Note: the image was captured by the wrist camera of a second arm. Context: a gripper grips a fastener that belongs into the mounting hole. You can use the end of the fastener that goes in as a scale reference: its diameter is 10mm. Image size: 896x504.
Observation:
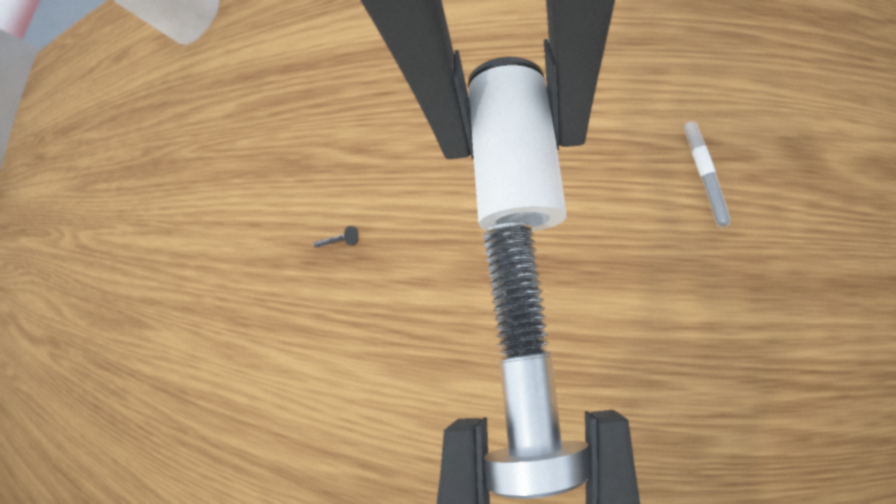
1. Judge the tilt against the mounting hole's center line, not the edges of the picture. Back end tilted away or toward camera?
toward
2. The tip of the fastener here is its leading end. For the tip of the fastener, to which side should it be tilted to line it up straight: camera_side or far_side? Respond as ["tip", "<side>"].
["tip", "camera_side"]
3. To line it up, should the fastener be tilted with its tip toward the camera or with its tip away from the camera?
Tilt it 2° with its tip toward the camera.
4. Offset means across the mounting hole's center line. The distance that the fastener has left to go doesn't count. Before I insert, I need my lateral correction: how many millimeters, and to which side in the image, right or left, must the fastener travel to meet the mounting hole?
3 mm, right
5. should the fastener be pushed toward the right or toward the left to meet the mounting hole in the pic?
toward the right
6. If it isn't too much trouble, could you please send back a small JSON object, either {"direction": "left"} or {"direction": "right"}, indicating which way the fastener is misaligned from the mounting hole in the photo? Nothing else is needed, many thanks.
{"direction": "left"}
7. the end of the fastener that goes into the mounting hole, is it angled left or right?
left
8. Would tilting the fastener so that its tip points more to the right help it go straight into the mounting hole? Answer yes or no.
yes
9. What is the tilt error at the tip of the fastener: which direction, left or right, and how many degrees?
Left, 3°
